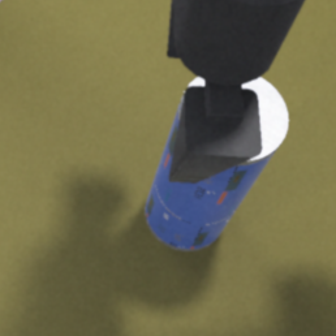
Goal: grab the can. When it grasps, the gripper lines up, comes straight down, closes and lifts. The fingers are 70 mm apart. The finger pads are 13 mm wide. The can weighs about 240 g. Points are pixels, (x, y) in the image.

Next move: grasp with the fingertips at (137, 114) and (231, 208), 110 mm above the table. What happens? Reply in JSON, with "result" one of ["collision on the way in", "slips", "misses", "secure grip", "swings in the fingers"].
{"result": "slips"}
